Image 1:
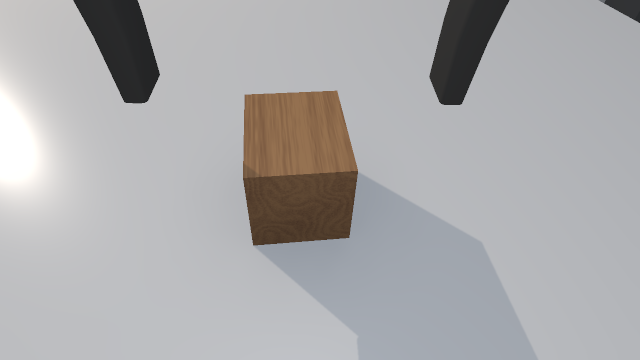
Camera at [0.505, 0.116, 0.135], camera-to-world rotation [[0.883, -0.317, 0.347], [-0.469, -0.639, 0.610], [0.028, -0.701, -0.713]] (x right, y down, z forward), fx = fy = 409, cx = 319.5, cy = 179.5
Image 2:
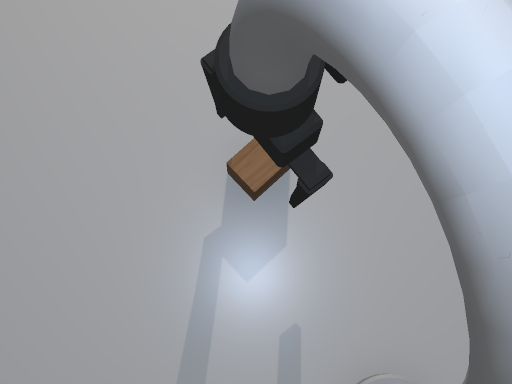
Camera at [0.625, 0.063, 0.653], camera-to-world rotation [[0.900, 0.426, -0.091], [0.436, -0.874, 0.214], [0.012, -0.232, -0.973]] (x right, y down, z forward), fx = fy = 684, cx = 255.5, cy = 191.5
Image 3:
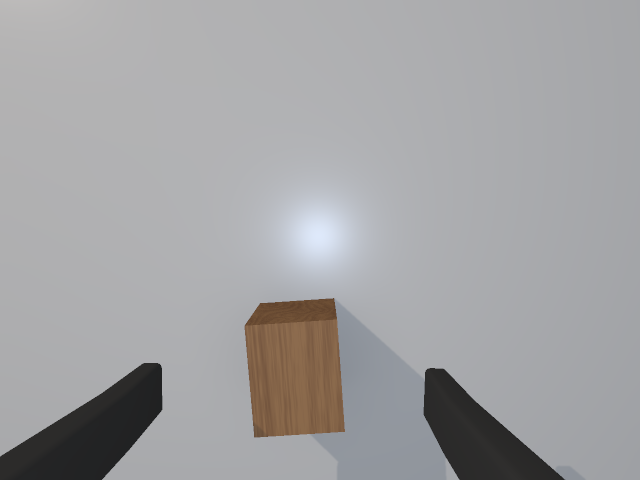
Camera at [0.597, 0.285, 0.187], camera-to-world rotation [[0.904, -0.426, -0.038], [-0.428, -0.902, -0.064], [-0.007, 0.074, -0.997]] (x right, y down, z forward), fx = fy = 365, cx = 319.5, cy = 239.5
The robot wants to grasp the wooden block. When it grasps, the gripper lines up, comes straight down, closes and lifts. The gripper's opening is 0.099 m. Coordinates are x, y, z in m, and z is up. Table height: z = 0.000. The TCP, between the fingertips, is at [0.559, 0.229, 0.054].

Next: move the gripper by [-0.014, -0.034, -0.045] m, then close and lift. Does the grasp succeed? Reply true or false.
false

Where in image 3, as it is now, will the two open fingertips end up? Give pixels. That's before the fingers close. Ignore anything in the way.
[207, 415] and [402, 419]
